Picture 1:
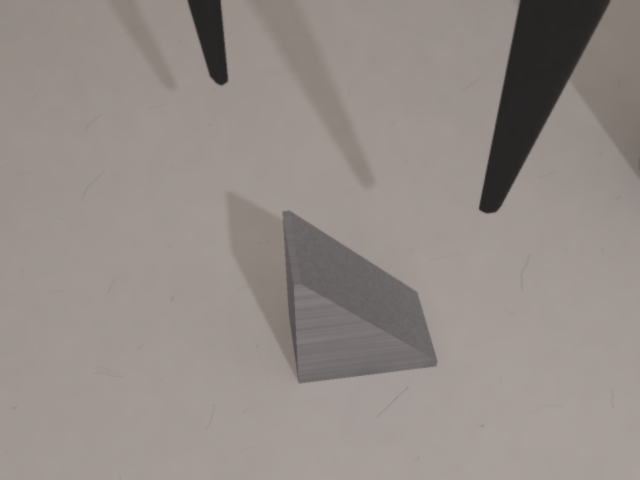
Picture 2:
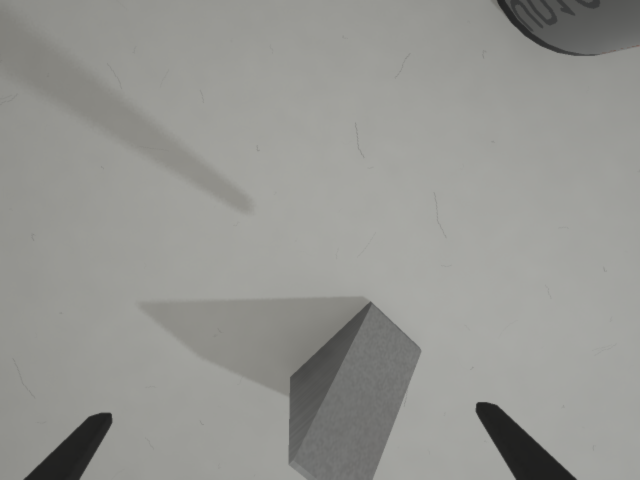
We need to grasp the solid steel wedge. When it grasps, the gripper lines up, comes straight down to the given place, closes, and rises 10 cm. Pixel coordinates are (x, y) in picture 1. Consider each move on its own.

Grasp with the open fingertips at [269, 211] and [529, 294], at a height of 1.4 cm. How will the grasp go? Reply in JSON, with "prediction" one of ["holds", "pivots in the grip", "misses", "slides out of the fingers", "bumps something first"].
{"prediction": "misses"}

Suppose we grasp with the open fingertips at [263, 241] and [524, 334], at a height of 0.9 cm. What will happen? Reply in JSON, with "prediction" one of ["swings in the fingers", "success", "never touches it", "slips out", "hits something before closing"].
{"prediction": "slips out"}
